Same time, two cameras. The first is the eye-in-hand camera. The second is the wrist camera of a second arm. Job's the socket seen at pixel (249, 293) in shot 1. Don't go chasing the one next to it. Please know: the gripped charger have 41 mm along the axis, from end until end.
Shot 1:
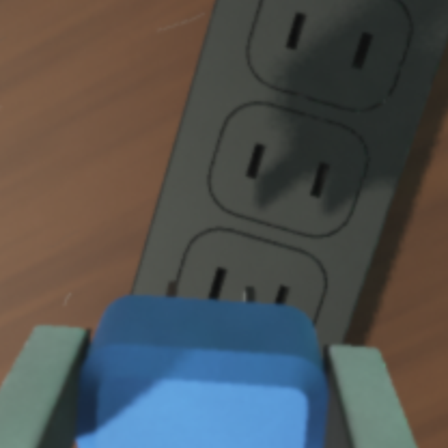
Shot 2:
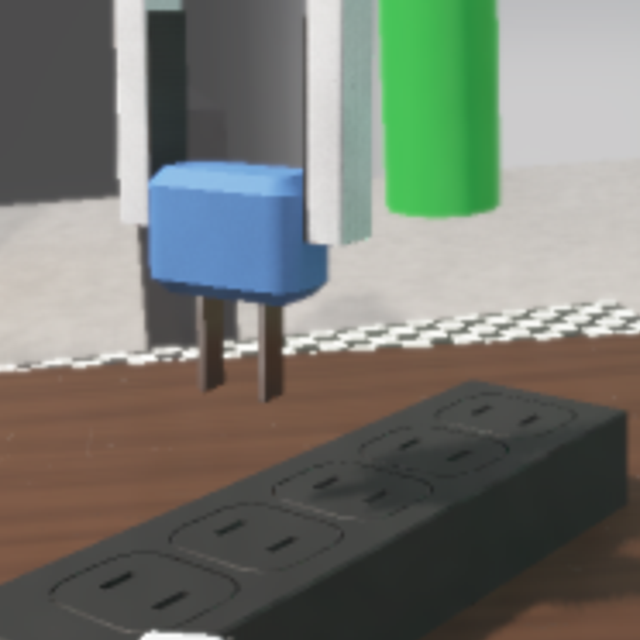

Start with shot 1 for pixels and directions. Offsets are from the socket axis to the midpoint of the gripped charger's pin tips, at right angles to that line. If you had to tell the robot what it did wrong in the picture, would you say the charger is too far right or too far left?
I'd say it's too far left.

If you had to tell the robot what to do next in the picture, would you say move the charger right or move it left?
I'd say move it right.

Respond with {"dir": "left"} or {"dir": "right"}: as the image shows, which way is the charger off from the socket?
{"dir": "left"}

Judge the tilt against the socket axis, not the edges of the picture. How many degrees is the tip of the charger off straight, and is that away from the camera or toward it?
2.6°, away from the camera

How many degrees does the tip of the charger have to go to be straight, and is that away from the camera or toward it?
2.6°, toward the camera

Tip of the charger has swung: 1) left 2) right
1

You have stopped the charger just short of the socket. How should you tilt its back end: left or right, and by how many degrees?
Left, 1.7°

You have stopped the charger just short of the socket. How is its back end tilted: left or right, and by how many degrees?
Right, 1.7°

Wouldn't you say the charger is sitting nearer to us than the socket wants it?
Yes

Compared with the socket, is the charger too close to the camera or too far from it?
Too close

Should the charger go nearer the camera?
No

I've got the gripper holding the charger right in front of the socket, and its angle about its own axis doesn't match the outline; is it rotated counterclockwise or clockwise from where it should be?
It's rotated 12.2° counterclockwise from where it should be.
